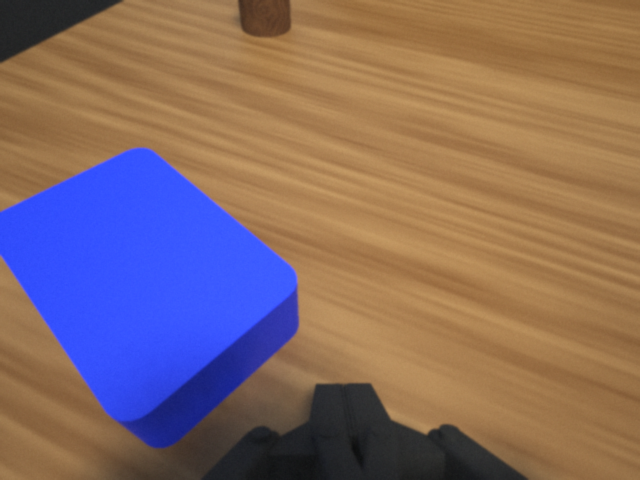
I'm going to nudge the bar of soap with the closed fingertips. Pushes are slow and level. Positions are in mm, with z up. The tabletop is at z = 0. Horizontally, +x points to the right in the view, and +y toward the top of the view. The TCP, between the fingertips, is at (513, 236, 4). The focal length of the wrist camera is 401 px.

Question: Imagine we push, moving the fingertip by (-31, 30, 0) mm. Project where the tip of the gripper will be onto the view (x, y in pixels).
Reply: (250, 311)

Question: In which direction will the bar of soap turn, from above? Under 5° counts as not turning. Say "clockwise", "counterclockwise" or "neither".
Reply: counterclockwise

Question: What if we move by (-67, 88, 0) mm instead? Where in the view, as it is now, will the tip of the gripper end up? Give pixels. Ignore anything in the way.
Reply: (183, 195)

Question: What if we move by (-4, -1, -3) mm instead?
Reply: (329, 408)
